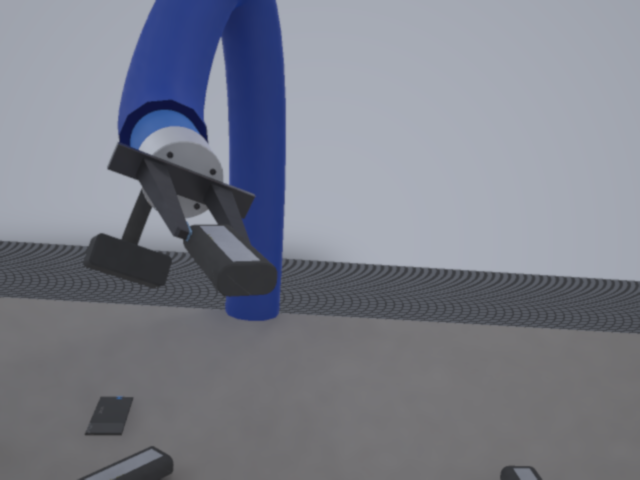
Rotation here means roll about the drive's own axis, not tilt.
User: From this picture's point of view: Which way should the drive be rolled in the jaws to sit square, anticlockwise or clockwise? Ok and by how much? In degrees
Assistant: 19 degrees clockwise
